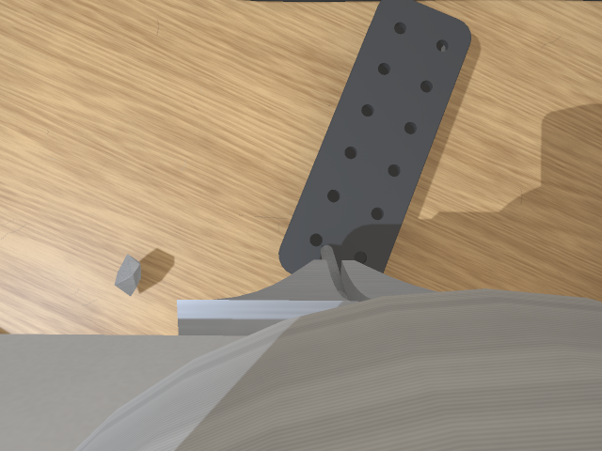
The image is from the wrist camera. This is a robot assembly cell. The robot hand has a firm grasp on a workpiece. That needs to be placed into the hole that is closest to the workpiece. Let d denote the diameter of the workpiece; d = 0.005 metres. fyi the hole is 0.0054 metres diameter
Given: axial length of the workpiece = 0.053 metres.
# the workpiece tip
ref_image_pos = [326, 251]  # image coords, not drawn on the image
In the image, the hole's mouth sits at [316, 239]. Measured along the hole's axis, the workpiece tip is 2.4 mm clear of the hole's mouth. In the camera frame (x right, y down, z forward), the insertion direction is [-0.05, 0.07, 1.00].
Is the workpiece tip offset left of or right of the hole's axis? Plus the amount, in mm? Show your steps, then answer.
Tip at [326, 251], hole at [316, 239]
Gap along the axis ≈ 2.4 mm
Pushed straight in, it lands at [326, 251]
Its miss has a component of 9.8 px right
Scale that way ≈ 2.4 px/mm
Offset = 9.8 / 2.4 = 4.1 mm
Final answer: 4.1 mm right
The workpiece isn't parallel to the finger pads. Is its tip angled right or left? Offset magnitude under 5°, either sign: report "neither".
neither
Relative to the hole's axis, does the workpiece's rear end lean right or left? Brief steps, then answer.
Tip at [326, 251]
30 mm back along its center line: [332, 274]
If it were straight, that would be at [337, 252]
The difference has a component of 4.6 px left
At about 2.94 px/mm, that's 4.6 / 2.94 = 1.6 mm
Its rear end leans asin(1.6 / 30) = 3° that way, so its tip points right
Final answer: left
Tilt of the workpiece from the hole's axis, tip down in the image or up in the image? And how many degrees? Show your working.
Tip at [326, 251]
30 mm back along its center line: [332, 274]
If it were straight, that would be at [337, 252]
The difference has a component of 22.1 px down in the image
At about 2.97 px/mm, that's 22.1 / 2.97 = 7.4 mm
Its rear end leans asin(7.4 / 30) = 14° that way, so its tip points up in the image
Final answer: 14° up
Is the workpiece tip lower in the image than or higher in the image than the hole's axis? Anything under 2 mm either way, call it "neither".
lower
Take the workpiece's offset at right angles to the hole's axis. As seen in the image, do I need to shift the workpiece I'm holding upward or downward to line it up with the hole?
upward
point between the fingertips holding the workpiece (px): [333, 280]
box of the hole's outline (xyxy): [309, 233, 322, 246]
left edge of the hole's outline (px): [309, 239]
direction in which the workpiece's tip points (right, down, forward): [0.00, -0.18, 0.98]
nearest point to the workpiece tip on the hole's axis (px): [316, 239]
